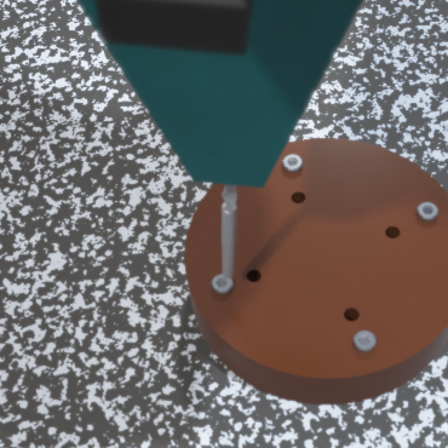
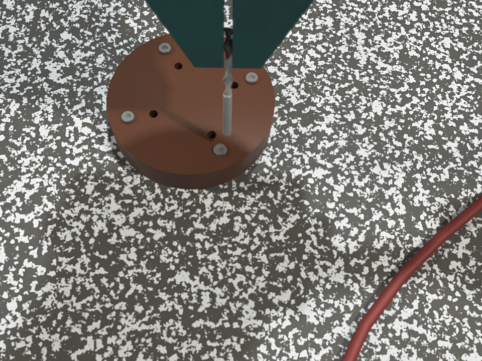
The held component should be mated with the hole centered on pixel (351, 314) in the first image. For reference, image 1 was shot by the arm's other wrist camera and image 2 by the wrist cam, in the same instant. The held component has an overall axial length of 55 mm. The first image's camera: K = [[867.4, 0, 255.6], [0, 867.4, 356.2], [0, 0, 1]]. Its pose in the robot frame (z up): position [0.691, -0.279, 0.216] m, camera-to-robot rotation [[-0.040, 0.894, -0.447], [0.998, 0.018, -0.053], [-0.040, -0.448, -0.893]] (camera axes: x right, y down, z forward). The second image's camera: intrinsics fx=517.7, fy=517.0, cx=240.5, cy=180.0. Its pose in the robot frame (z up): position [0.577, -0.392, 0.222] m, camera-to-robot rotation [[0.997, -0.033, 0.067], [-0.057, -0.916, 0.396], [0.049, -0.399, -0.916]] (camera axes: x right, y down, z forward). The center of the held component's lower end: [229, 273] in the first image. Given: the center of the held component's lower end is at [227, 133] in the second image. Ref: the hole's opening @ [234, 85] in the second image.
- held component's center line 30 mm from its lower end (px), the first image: [229, 190]
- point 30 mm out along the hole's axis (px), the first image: [360, 242]
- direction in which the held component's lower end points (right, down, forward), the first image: [-0.03, 0.46, 0.89]
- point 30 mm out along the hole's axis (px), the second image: [237, 39]
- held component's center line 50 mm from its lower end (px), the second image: [228, 42]
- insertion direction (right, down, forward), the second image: [-0.05, 0.40, 0.92]
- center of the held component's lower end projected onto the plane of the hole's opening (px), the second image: [226, 145]
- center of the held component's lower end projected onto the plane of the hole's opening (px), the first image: [231, 295]
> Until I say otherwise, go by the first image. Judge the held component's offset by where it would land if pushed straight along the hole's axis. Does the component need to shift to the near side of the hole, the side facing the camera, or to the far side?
near
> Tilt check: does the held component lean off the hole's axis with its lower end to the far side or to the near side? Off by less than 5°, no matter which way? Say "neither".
neither
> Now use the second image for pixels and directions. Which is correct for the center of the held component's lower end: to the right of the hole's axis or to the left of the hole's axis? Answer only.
left
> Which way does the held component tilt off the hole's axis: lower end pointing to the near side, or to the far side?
near side
